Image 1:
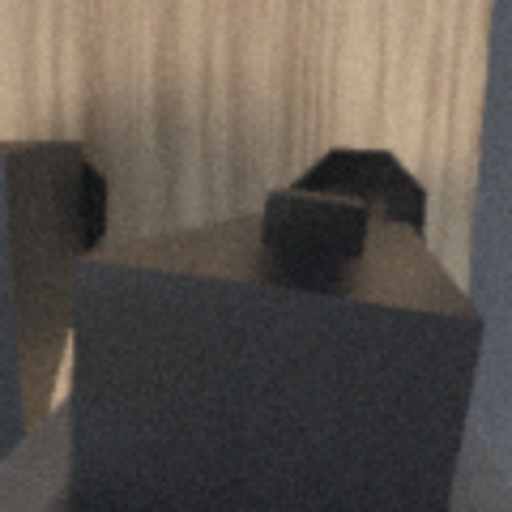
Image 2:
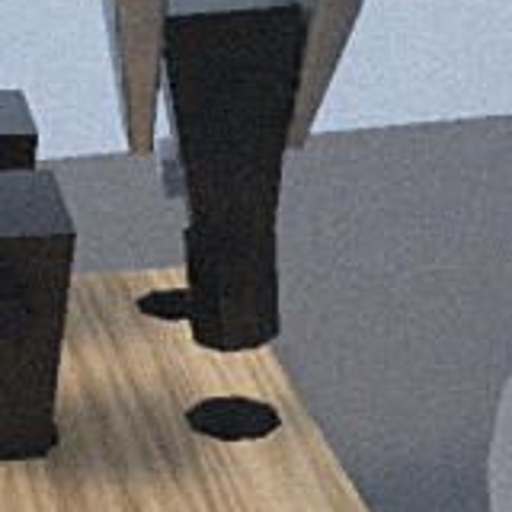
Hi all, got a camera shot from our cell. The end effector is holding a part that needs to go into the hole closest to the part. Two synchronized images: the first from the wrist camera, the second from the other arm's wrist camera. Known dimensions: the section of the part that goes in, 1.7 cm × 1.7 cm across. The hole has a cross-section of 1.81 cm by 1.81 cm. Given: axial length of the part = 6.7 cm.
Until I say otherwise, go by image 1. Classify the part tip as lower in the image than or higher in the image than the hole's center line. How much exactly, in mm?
Higher, 0.2 mm

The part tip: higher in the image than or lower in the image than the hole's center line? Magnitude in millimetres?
Higher, 0.2 mm

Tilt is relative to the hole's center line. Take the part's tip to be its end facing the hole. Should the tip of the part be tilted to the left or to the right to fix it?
The tip should be tilted to the left.

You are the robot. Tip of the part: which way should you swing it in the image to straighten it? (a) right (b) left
b

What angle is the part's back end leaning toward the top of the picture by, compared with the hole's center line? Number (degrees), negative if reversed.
0
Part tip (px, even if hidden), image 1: [353, 253]
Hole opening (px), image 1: [357, 215]
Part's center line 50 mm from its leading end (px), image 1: [288, 434]
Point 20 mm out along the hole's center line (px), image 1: [355, 257]
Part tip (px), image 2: [234, 333]
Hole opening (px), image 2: [232, 417]
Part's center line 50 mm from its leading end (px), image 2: [220, 83]
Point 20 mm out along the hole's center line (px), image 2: [236, 328]
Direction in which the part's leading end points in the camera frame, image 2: [0.05, 0.87, 0.49]
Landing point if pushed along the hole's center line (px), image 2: [231, 417]
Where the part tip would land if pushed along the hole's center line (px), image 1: [356, 214]

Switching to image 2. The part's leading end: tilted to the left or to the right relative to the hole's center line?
Right

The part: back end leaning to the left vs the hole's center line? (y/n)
Yes

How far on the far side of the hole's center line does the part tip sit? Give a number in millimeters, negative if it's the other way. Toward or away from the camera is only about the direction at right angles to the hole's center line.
0.1
